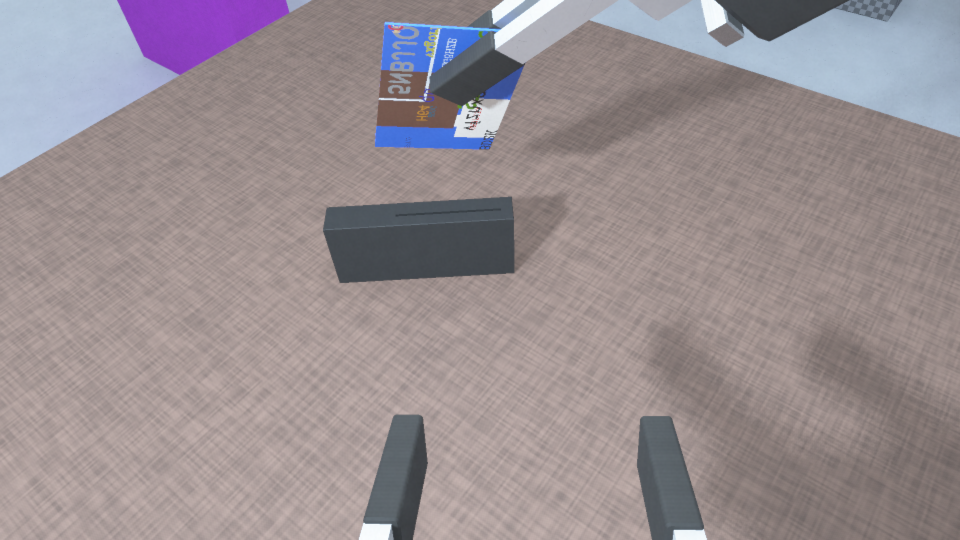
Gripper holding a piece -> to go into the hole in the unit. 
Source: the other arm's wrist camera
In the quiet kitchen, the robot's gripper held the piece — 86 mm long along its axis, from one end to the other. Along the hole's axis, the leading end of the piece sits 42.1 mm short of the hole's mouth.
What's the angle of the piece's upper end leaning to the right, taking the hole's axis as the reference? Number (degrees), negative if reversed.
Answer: 11
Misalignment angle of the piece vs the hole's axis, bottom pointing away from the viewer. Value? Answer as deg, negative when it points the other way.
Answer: 24
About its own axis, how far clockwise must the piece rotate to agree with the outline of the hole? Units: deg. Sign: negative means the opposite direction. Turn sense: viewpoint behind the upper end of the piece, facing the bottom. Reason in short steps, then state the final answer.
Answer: Across its bottom, its midline runs from (377, 146) to (486, 148)
Matched to the hole, that would run from (377, 142) to (486, 152)
So it's rolled about 4° anticlockwise
Answer: 4
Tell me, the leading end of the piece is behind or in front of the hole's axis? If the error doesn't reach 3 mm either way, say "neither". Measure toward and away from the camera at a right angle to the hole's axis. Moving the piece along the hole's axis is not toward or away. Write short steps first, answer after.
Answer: Bottom at (433, 147), hole at (448, 212)
Gap along the axis ≈ 42.1 mm
Pushed straight in, it lands at (441, 212)
Its miss has a component of 0.8 px away from the viewer
Scale that way ≈ 1.34 px/mm
Offset = 0.8 / 1.34 = 0.6 mm
Answer: neither
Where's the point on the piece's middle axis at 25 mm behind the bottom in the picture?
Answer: (440, 119)
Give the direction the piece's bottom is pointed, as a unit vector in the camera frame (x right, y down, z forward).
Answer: [-0.19, 0.31, 0.93]
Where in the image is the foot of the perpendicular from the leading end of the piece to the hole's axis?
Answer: (440, 147)
